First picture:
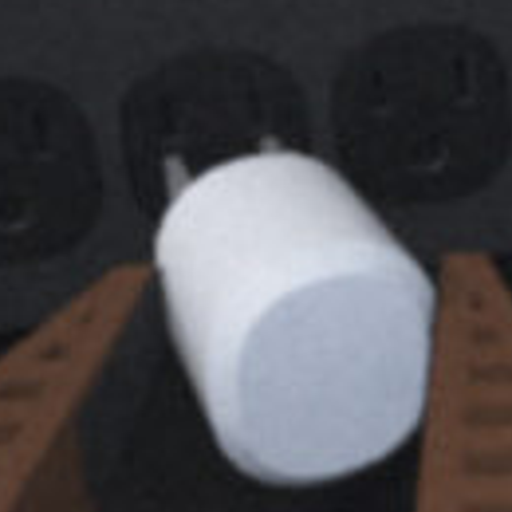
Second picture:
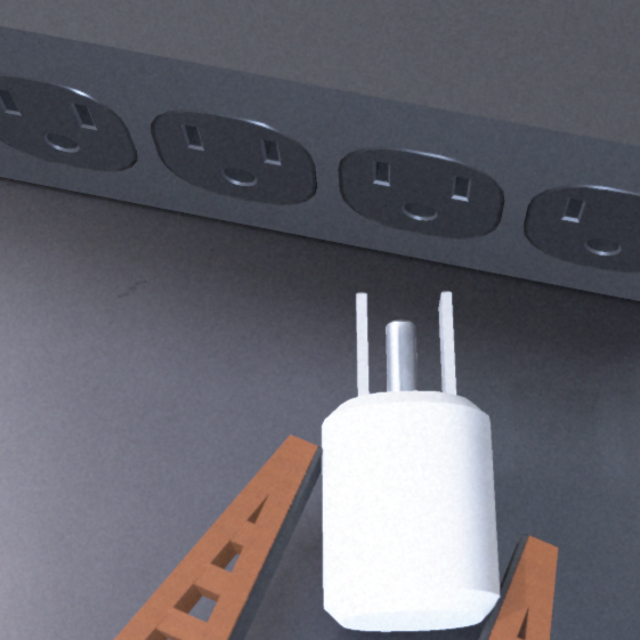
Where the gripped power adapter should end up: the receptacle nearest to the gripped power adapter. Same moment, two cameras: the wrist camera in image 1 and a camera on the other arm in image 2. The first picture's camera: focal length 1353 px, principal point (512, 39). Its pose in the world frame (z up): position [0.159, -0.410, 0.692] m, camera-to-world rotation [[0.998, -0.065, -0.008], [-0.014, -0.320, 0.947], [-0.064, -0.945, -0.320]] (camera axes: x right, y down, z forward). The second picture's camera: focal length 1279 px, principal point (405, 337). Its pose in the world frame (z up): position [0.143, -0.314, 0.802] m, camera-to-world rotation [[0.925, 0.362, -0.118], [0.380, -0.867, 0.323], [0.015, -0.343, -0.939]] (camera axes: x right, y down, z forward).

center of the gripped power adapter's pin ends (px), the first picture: (225, 203)
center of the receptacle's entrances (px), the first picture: (217, 144)
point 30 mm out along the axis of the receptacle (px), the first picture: (216, 234)
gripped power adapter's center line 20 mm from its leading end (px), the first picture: (265, 265)
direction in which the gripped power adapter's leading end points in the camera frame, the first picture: [-0.42, -0.27, 0.87]
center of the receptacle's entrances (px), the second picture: (420, 195)
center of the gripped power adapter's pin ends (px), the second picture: (401, 310)
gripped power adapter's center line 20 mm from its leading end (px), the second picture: (406, 434)
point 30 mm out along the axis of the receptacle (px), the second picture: (381, 369)
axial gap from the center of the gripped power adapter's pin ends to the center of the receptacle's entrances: 19.6 mm
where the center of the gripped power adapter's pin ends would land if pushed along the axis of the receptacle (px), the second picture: (426, 199)
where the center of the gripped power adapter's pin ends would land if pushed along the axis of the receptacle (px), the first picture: (225, 148)
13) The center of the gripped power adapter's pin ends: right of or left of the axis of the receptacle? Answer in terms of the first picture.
right
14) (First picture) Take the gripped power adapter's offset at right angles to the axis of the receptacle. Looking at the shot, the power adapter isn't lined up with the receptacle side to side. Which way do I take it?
Left
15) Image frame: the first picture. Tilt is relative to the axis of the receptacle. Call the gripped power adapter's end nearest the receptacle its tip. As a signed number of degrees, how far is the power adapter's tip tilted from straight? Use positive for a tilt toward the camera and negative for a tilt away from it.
-2°
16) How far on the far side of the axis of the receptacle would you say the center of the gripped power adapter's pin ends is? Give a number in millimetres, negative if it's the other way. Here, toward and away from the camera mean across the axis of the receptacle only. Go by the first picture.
0.6
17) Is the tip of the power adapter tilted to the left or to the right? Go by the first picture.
The tip is tilted to the left.
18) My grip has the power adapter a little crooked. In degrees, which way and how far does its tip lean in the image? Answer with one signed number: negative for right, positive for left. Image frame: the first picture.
13°
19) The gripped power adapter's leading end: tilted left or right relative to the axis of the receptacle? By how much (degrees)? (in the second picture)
13° left
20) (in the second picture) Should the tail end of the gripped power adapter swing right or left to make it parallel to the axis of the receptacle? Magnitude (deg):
13° left
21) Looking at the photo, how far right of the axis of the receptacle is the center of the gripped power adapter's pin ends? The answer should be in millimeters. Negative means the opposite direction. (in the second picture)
1.1
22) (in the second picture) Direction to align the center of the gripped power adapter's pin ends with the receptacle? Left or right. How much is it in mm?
1.1 mm left
